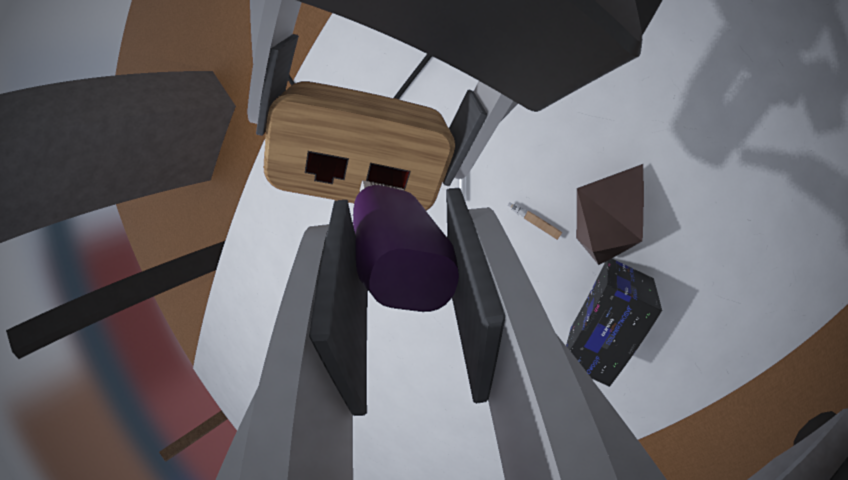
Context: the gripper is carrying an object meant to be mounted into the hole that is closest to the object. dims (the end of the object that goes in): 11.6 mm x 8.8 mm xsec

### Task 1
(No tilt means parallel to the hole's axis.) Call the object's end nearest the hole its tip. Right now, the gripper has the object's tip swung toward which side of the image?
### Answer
Left
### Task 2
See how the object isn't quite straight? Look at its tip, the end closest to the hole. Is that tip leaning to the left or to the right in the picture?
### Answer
Left
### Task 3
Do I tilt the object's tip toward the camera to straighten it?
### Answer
Yes.
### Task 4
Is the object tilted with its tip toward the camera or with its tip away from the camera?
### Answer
It's tilted 17.0° with its tip away from the camera.
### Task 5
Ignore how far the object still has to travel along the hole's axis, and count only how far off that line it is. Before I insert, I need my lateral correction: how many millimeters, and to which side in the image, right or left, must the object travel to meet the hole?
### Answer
2.2 mm, right
